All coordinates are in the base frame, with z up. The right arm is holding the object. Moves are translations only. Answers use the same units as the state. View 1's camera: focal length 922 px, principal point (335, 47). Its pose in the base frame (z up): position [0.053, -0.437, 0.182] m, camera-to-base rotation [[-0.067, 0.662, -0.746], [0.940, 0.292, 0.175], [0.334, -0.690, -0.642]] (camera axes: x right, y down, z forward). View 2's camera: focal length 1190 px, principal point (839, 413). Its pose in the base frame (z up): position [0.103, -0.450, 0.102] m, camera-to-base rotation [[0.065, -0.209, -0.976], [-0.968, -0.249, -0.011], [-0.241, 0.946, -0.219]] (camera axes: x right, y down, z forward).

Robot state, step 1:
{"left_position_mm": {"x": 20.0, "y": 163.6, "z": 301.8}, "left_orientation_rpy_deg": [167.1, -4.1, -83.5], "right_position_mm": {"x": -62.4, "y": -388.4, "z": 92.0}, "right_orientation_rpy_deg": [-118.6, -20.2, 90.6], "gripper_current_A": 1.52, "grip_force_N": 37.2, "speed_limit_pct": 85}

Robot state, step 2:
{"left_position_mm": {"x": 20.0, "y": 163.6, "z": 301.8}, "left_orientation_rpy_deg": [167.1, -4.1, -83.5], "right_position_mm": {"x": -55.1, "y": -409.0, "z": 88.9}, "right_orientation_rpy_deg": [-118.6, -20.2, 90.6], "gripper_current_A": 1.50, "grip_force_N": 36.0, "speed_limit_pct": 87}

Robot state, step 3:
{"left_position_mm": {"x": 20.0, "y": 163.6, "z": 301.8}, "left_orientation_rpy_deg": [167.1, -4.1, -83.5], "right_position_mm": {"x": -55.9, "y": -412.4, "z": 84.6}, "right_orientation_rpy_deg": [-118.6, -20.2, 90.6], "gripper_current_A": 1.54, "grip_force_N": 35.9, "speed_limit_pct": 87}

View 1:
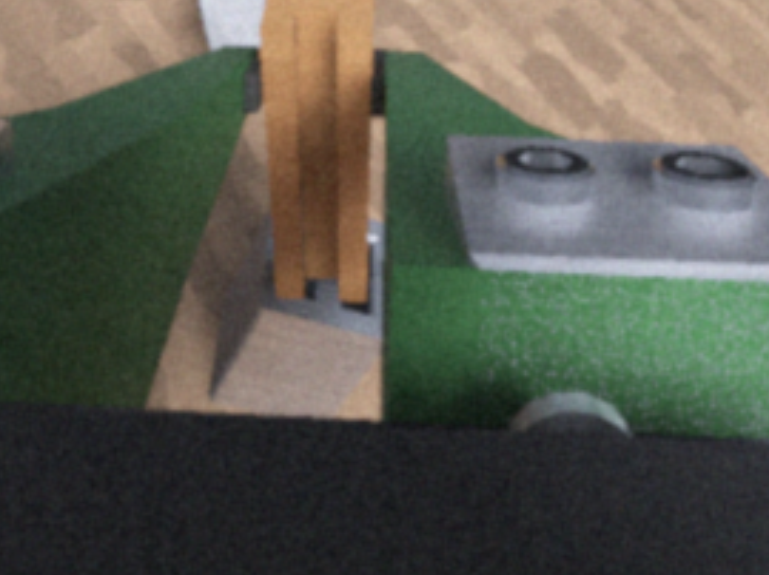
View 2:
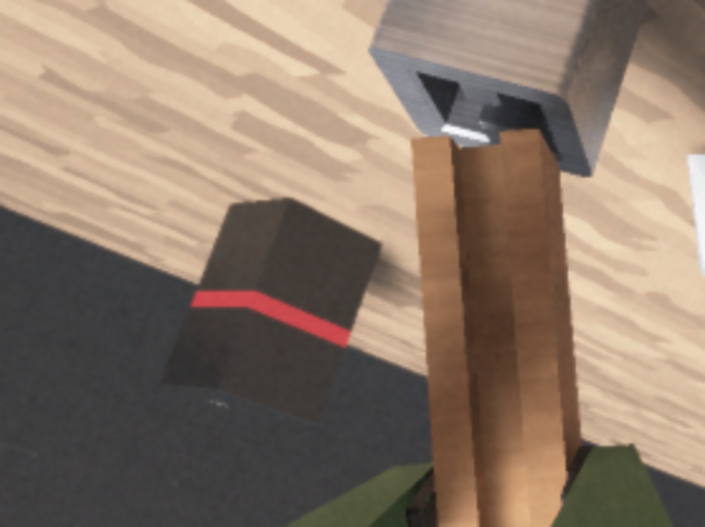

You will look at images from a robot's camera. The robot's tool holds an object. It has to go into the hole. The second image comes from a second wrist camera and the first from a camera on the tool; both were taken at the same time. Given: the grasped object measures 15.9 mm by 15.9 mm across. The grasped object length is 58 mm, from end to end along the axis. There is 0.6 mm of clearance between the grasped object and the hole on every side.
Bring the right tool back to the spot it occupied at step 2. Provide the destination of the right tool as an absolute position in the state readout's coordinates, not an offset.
{"x": -55.1, "y": -409.0, "z": 88.9}

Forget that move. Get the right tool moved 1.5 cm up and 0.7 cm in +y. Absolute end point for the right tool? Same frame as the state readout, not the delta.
{"x": -55.9, "y": -405.4, "z": 99.6}

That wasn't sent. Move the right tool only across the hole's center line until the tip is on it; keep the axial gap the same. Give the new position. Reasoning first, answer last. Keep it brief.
Now at {"x": -55.9, "y": -412.4, "z": 84.6}
Move by {"x": -6.0, "y": 3.8, "z": 0.0}
x: -55.9 - 6.0 = -61.9
y: -412.4 + 3.8 = -408.6
z: 84.6 + 0.0 = 84.6
So: {"x": -61.9, "y": -408.6, "z": 84.6}
